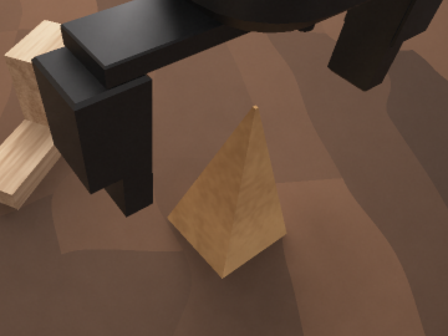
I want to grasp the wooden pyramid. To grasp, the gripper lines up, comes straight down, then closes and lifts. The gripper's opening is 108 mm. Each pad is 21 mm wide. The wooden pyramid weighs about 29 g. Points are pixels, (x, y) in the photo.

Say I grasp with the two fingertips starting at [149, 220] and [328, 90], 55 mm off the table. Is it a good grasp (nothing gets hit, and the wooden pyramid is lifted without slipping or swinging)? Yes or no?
Yes
